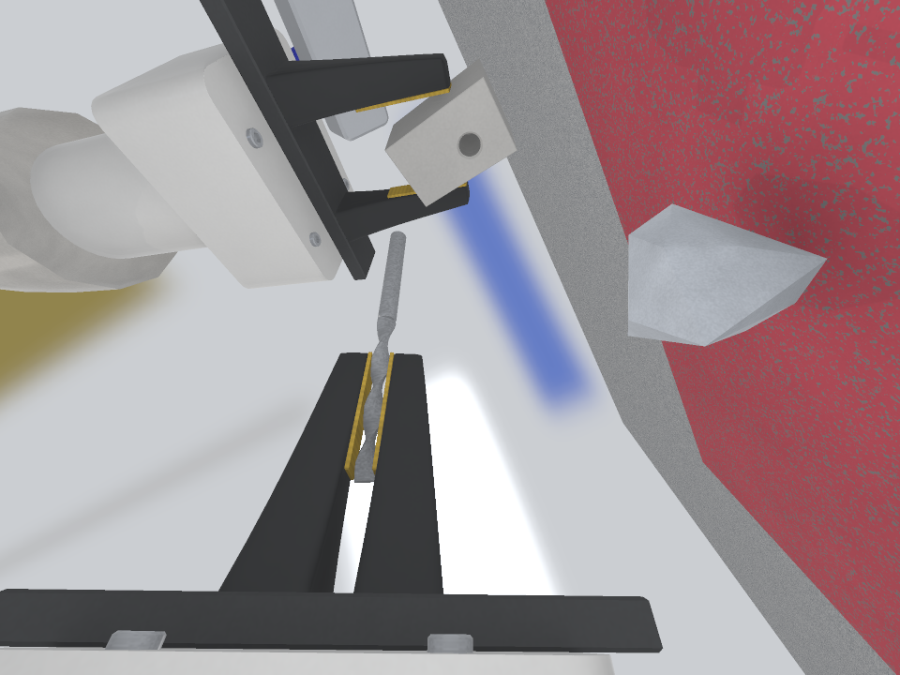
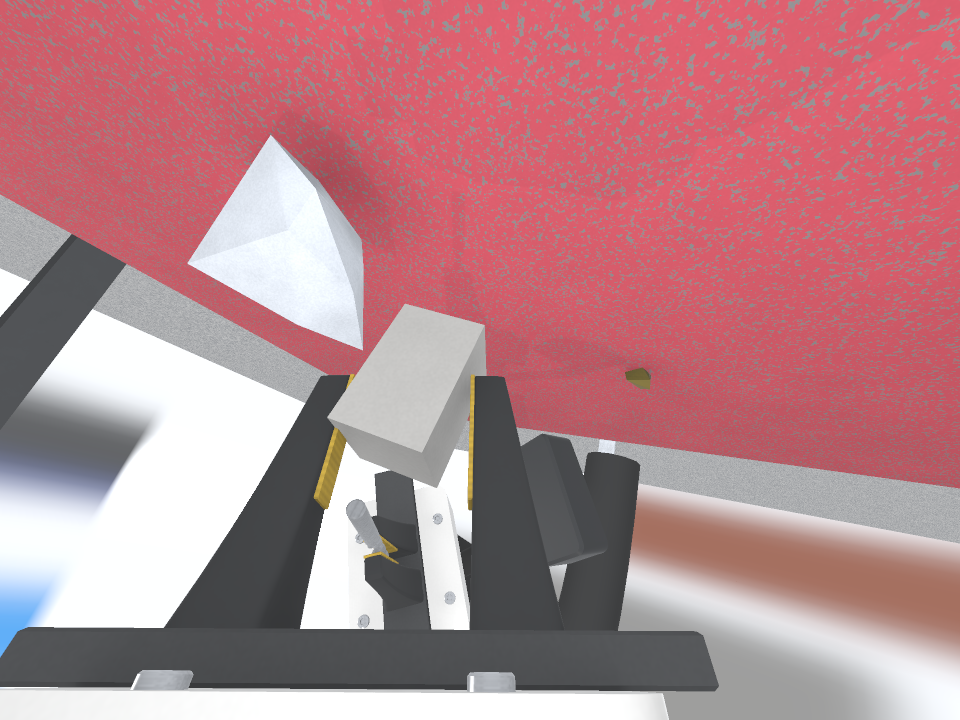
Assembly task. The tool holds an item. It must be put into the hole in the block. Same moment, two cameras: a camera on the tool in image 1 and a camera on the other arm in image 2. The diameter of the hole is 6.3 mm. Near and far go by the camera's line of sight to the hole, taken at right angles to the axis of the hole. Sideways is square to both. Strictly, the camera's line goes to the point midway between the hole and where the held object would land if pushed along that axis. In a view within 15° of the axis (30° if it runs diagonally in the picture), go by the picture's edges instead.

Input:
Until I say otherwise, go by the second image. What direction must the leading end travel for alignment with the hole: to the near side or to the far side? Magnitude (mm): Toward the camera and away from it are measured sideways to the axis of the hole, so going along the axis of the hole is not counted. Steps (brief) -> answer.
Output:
The second image: leading end at (355, 508), hole at (429, 396)
The first image: leading end at (398, 236), hole at (469, 145)
Let g be the gap along the axis, d the offset away from the second image's camera, and s the offset to the right in the second image
s ≈ -30.0 mm
In the second image it looks 21.9 mm out along the axis: 0.52 g - 0.82 d - 0.24 s = 21.9
In the first image it looks 22.6 mm out along the axis: 0.34 g + 0.47 d - 0.81 s = 22.6
Solving: g = 10.5 mm, d = -11.2 mm
=> 11.2 mm to the far side
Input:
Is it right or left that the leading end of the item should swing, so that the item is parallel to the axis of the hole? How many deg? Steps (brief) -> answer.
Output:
Leading end at (355, 508)
50 mm back along its center line: (377, 548)
If it were straight, that would be at (397, 544)
The difference has a component of 19.9 px left
At about 3.05 px/mm, that's 19.9 / 3.05 = 6.5 mm
Its back end leans asin(6.5 / 50) = 7° that way, so its leading end points right
=> 7 degrees left
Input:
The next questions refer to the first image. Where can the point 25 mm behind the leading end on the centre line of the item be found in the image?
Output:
(390, 296)
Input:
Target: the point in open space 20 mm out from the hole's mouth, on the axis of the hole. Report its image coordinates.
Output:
(472, 176)
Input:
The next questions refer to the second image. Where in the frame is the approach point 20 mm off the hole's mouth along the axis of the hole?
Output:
(439, 428)
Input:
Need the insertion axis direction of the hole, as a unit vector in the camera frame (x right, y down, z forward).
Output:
[-0.03, -0.58, -0.81]
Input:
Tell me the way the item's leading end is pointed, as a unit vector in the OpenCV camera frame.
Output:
[0.10, -0.61, -0.79]
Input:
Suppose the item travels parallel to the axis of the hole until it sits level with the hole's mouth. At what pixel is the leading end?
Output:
(341, 496)
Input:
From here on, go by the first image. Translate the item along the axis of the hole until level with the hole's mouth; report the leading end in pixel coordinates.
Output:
(401, 219)
